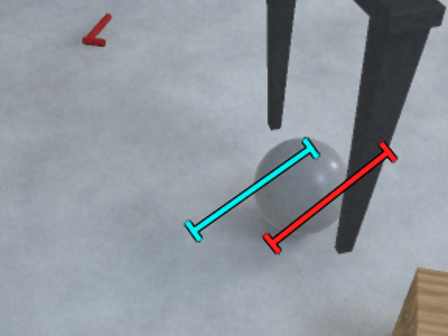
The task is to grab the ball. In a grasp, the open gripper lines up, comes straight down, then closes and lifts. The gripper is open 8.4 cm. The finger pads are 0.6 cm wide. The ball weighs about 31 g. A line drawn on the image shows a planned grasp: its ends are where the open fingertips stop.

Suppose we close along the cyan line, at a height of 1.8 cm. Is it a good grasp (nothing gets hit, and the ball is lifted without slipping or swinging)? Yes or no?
No
